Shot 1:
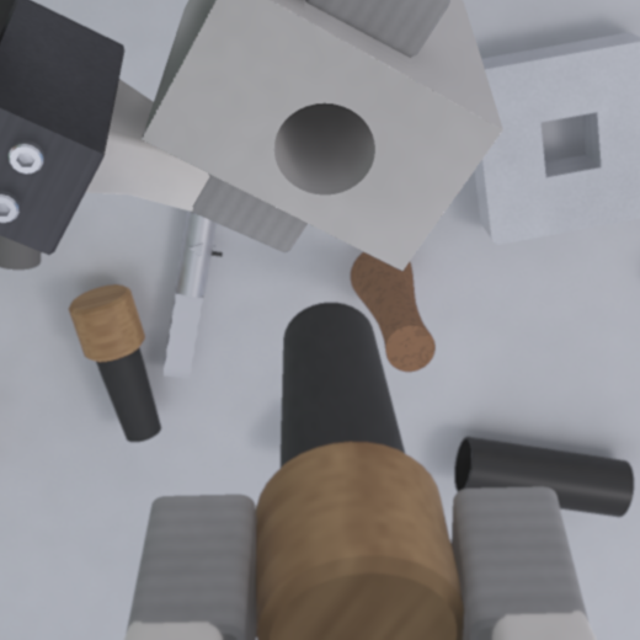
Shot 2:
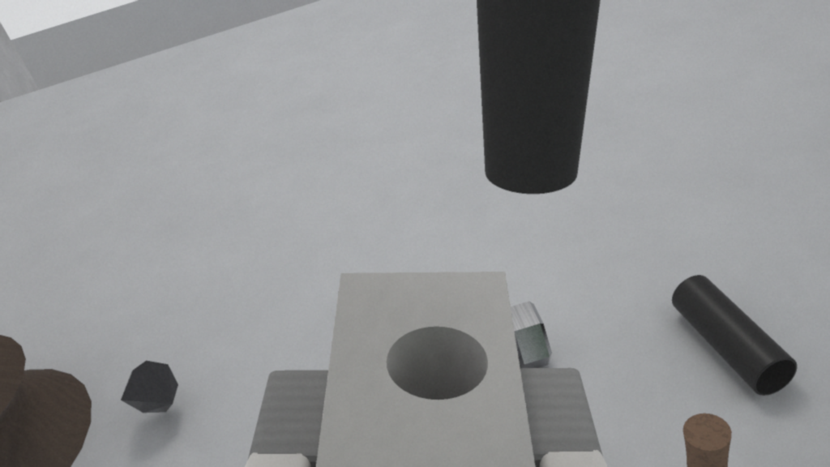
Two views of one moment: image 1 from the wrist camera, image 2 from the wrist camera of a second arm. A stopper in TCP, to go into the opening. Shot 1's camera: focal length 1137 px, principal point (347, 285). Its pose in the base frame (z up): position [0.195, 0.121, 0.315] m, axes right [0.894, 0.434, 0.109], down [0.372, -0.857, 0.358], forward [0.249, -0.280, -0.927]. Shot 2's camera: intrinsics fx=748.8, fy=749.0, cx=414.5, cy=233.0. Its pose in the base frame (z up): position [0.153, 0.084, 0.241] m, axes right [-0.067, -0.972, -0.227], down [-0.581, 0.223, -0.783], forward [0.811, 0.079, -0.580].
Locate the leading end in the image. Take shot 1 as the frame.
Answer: (328, 340)
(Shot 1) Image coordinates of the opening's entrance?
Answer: (324, 150)
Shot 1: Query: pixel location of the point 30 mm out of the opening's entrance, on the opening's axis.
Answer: (323, 268)
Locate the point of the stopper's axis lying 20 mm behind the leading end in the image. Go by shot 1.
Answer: (341, 449)
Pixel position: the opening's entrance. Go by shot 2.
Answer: (437, 361)
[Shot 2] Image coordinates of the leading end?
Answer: (530, 171)
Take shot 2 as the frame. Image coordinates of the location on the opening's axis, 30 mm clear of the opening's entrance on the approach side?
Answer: (438, 163)
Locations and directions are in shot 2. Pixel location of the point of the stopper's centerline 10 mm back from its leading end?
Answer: (534, 93)
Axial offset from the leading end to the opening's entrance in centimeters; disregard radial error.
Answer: 2.45 cm
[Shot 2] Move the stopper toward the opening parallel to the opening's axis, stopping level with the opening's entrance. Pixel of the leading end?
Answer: (517, 323)
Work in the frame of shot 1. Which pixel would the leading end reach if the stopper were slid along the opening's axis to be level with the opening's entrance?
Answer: (328, 238)
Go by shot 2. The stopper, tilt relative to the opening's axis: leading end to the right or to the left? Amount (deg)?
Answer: 2 degrees right
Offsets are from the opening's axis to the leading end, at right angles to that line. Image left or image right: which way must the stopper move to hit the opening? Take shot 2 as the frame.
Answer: Image left
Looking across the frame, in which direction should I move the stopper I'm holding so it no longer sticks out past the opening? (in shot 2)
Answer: To the left.
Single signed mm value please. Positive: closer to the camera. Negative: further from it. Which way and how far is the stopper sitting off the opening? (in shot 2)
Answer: -8.3
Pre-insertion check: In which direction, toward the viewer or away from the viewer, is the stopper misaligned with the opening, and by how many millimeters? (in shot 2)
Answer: Away from the viewer, 8.3 mm
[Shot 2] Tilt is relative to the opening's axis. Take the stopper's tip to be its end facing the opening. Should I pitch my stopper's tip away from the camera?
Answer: Yes.
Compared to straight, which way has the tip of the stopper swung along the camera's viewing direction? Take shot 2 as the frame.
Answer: Toward the camera
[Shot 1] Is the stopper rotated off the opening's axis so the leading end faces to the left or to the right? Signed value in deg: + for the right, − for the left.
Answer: -4
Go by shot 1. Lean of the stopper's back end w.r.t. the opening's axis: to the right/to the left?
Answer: Right
